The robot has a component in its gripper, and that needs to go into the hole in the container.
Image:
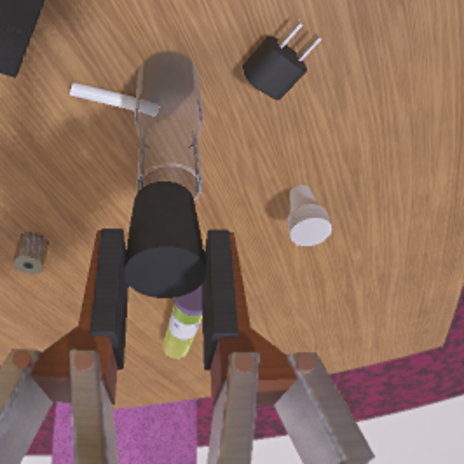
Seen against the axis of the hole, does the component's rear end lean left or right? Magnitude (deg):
0.8° right
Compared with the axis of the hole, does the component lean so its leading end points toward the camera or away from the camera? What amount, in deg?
3.8° away
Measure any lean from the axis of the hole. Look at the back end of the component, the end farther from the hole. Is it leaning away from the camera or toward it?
Toward it
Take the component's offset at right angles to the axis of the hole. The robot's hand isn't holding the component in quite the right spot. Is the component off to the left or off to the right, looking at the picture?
It's off to the left.
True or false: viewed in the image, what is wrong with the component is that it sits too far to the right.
False
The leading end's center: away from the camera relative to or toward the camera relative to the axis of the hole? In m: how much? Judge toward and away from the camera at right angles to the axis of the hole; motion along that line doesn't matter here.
0.0135 m toward
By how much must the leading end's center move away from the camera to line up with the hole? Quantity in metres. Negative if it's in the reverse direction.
0.0135
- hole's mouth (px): (169, 188)
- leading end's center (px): (164, 204)
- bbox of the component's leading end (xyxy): [133, 181, 194, 225]
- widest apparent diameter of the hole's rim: 59 px
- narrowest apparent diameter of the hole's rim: 42 px
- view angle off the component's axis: 42.6°
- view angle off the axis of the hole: 44.2°
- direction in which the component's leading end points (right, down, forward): [-0.01, -0.77, 0.64]
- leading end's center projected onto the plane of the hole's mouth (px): (164, 162)
